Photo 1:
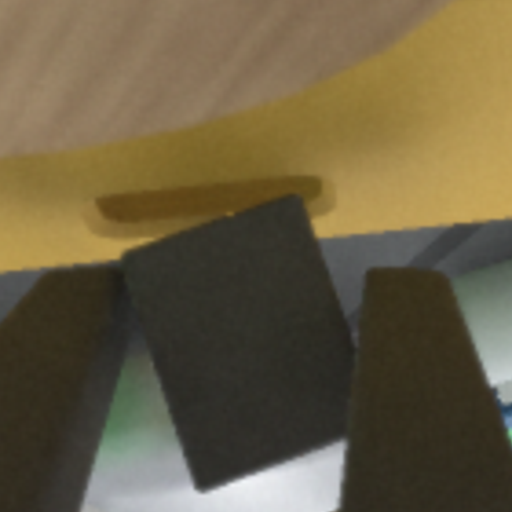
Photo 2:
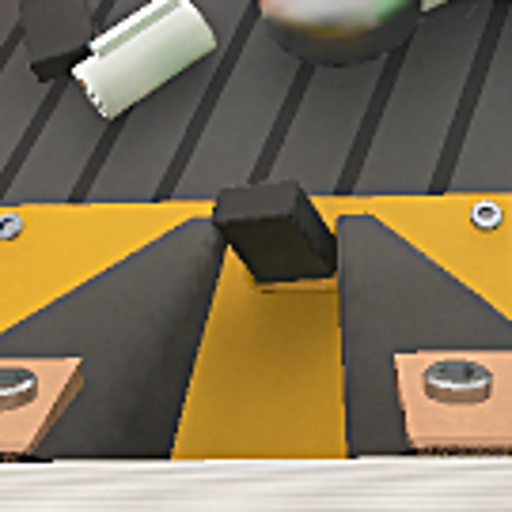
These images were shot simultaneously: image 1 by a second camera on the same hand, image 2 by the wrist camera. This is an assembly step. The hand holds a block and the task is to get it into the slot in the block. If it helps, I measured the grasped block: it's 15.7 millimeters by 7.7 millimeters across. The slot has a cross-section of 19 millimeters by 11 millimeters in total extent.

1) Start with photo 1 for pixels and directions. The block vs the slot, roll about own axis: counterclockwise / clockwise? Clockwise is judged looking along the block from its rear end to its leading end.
clockwise

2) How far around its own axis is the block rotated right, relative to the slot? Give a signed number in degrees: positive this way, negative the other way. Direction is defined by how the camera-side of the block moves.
+3

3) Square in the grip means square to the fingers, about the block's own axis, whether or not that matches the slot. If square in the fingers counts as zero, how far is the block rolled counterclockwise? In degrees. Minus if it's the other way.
-10

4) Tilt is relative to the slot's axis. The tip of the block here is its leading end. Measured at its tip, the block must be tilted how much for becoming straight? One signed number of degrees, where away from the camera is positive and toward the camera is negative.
+8°

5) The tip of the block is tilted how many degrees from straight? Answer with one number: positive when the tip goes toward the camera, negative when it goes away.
+8°

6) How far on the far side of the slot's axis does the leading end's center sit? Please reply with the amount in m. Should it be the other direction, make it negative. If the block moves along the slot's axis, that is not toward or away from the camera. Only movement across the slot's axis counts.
-0.002

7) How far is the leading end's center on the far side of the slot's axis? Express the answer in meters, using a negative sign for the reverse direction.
-0.002

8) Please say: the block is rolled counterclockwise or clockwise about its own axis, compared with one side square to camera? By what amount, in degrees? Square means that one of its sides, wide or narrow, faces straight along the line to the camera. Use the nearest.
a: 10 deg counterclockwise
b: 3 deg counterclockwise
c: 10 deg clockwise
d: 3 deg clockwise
d

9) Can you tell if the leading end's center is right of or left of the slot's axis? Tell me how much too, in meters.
0.000 m

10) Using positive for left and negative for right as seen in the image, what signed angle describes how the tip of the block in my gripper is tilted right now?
14°

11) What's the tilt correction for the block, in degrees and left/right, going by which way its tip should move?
14° right
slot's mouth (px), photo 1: (211, 208)
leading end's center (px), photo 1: (209, 227)
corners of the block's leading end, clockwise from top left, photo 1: (121, 251), (296, 191), (291, 205), (124, 263)
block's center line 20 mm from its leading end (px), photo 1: (288, 457)
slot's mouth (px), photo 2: (301, 259)
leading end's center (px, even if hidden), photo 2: (299, 264)
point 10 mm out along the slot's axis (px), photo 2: (292, 235)
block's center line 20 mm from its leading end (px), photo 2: (253, 201)
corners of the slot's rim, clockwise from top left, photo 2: (253, 233), (353, 231), (351, 286), (248, 287)
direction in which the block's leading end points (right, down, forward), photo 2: [0.39, 0.62, 0.68]
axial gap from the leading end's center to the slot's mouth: 0.002 m
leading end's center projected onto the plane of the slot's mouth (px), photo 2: (301, 270)
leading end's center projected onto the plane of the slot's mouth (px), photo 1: (207, 200)

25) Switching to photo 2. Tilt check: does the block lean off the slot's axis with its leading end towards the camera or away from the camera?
towards

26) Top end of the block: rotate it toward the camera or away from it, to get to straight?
Toward
